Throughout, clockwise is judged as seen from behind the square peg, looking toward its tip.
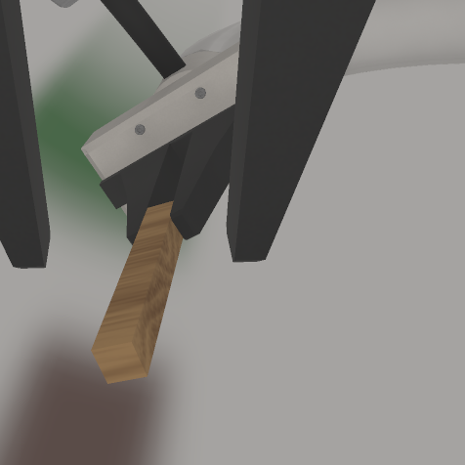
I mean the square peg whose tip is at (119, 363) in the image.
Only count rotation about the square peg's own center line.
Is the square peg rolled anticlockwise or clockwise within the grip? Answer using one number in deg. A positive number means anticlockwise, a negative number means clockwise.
+13

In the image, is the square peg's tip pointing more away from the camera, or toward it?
toward
